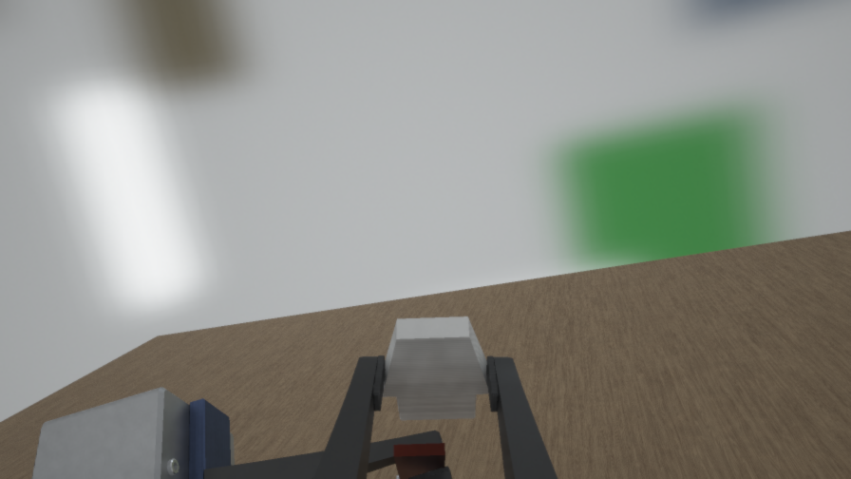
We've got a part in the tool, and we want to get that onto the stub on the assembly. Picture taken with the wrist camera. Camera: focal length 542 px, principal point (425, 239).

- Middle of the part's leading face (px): (437, 405)
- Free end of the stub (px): (419, 449)
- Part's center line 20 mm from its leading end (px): (435, 368)
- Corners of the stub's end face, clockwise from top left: (393, 444), (444, 442), (445, 454), (393, 456)
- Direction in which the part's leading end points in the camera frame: [0.04, 0.70, 0.72]
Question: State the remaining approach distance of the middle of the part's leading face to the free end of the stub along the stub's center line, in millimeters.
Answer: Unclear from nearly end-on: about 8 to 27 mm. A look from the side would settle it.
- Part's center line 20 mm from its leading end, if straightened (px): (437, 378)
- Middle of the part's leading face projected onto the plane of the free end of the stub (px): (437, 429)
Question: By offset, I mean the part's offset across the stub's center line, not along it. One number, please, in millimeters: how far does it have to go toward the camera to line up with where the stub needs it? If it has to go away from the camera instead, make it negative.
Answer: +6 mm
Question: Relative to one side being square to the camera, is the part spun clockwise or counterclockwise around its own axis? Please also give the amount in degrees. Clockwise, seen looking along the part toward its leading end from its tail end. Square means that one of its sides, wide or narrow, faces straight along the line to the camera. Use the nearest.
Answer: 2 deg clockwise
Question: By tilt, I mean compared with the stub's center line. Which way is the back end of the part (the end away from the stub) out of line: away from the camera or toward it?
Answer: Away from the camera
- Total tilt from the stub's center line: 8 deg
